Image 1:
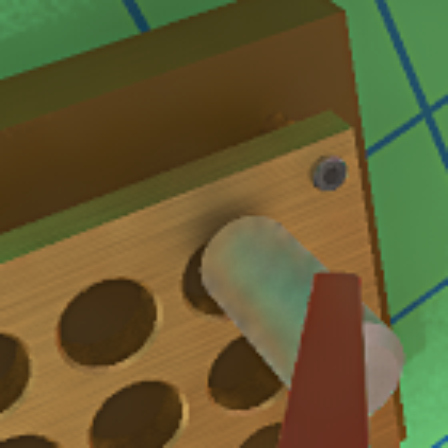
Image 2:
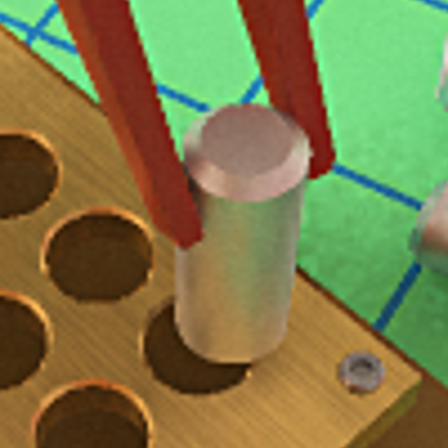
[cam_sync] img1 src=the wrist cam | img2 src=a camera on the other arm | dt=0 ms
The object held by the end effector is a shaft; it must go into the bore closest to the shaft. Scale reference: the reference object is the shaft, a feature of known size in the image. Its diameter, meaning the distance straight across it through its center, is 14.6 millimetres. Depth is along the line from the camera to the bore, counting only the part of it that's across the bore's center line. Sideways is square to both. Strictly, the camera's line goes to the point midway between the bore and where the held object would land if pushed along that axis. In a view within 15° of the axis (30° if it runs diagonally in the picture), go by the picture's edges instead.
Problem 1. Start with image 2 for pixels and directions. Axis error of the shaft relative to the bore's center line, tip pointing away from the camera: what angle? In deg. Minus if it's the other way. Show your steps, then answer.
Tip at (230, 325)
30 mm back along its center line: (242, 183)
If it were straight, that would be at (235, 194)
The difference has a component of 10.8 px further from the camera
At about 7.03 px/mm, that's 10.8 / 7.03 = 1.5 mm
Its rear end leans asin(1.5 / 30) = 3° that way, so its tip points nearer to the camera
Answer: -3
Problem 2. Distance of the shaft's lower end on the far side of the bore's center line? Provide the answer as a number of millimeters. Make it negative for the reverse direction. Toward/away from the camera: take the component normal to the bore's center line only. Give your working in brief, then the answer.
Image 2: tip at (230, 325), bore at (199, 342)
Image 1: tip at (241, 255), bore at (231, 275)
Let g be the gap along the axis, d the offset away from image 2's camera, and s the offset to the right in image 2
s ≈ 4.0 mm
In image 2 it looks 2.3 mm out along the axis: 0.5 g + 0.87 d - 0.02 s = 2.3
In image 1 it looks -1.3 mm out along the axis: 0.62 g - 0.73 d - 0.28 s = -1.3
Solving: g = 1.7 mm, d = 1.7 mm
Answer: +1.7
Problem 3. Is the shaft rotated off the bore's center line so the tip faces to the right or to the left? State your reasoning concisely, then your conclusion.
Tip at (230, 325)
30 mm back along its center line: (242, 183)
If it were straight, that would be at (235, 194)
The difference has a component of 6.8 px to the right
At about 8.65 px/mm, that's 6.8 / 8.65 = 0.8 mm
Its rear end leans asin(0.8 / 30) = 2° that way, so its tip points to the left
Answer: left
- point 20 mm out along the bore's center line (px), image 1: (290, 343)
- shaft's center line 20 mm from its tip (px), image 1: (299, 316)
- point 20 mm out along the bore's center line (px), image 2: (200, 260)
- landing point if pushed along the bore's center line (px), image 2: (230, 331)
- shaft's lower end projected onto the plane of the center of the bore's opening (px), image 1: (237, 249)
